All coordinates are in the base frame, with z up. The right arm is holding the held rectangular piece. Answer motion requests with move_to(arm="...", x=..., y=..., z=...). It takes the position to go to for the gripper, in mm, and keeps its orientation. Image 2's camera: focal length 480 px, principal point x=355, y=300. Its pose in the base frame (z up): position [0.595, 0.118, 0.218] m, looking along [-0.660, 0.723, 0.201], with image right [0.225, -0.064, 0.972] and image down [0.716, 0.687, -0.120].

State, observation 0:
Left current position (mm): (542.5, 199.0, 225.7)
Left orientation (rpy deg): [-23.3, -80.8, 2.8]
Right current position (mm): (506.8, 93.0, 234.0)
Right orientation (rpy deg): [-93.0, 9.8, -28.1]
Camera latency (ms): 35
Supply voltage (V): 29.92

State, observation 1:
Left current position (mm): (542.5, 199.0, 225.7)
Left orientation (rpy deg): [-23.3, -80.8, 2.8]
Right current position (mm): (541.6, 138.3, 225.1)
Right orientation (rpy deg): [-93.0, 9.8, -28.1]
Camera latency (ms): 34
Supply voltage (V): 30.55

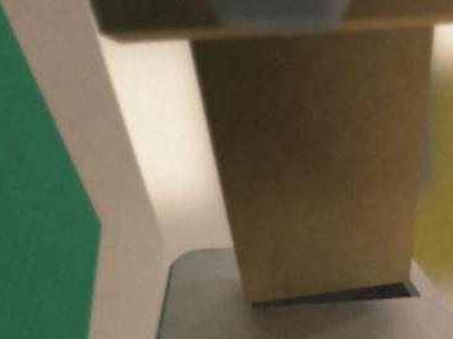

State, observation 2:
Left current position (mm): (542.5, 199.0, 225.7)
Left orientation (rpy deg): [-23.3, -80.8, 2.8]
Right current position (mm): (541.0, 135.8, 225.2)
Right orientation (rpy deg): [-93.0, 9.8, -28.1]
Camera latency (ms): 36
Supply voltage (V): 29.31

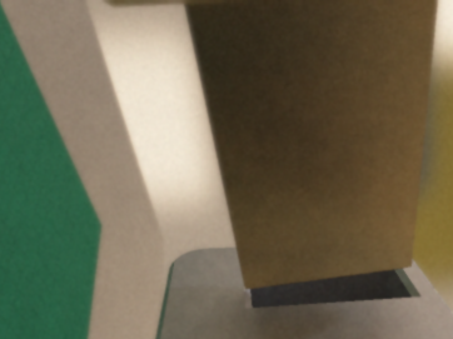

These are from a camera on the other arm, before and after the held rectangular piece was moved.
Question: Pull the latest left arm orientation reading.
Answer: [-23.3, -80.8, 2.8]
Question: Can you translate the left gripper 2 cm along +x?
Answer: move_to(arm="left", x=562.5, y=199.0, z=225.7)
